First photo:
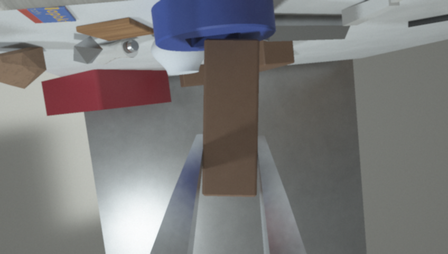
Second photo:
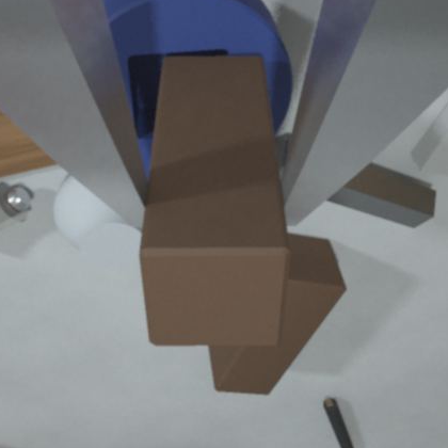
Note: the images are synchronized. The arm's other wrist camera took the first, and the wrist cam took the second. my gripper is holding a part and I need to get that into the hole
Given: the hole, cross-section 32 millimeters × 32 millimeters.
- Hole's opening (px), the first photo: (214, 40)
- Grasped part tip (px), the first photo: (231, 44)
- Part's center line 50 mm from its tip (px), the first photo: (230, 126)
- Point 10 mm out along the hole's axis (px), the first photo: (215, 57)
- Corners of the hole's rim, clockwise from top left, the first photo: (184, 38), (241, 32), (239, 41), (191, 47)
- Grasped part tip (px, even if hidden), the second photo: (213, 100)
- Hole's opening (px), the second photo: (180, 96)
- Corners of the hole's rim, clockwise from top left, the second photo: (126, 55), (229, 48), (227, 132), (135, 139)
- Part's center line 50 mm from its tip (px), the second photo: (214, 194)
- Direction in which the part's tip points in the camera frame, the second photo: [0.00, -0.67, 0.74]
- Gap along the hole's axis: 4 mm
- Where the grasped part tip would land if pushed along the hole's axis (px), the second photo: (212, 93)
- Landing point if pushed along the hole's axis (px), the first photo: (231, 38)
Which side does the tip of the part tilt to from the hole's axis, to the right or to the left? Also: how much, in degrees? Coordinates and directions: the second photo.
Right, 7°
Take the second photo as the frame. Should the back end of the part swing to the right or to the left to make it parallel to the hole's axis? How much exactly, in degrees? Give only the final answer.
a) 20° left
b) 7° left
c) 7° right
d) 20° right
c
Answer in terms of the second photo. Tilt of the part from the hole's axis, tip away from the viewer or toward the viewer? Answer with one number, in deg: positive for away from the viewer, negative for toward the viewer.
5
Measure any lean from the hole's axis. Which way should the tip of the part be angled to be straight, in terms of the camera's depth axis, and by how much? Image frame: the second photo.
Toward the camera, 5°
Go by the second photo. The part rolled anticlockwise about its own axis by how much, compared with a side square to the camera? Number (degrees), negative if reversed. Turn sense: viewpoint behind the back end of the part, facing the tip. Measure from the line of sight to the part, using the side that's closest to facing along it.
0
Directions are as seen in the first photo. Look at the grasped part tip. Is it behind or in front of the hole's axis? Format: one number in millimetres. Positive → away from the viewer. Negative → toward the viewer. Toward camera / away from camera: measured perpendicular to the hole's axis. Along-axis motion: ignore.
0
